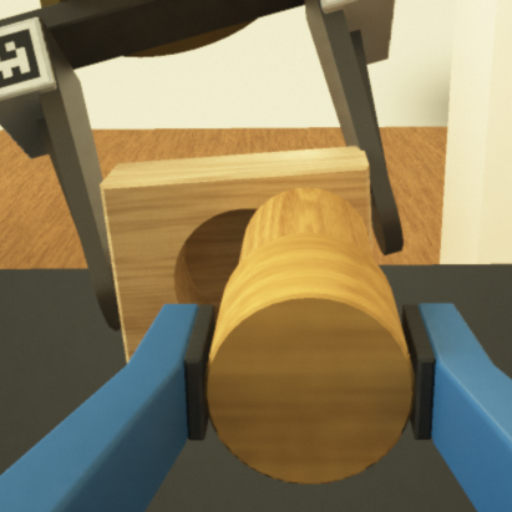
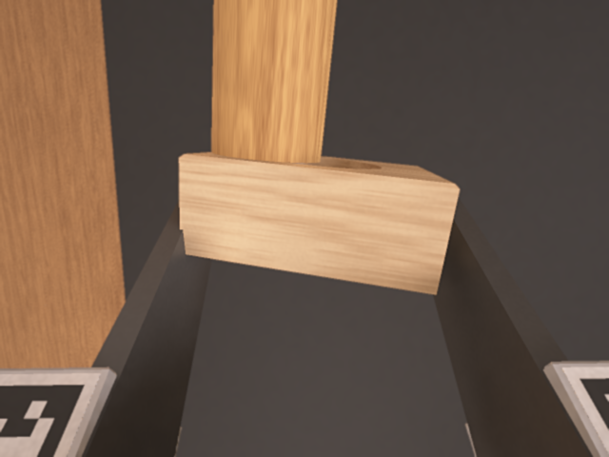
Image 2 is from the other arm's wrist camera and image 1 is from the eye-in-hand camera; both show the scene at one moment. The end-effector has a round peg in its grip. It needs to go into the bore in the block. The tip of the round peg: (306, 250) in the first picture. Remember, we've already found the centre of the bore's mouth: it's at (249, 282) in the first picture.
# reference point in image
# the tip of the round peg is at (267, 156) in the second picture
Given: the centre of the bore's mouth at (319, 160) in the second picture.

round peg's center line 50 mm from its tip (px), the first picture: (308, 339)
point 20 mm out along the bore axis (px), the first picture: (244, 315)
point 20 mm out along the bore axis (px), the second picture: (328, 79)
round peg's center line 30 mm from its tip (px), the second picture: (275, 22)
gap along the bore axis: 0.2 mm
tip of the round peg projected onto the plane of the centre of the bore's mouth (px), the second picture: (267, 157)
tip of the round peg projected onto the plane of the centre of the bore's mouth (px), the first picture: (306, 249)

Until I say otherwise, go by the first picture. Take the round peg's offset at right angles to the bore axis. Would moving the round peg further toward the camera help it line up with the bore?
No

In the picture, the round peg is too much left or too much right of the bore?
Too much right

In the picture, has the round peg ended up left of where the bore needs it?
No
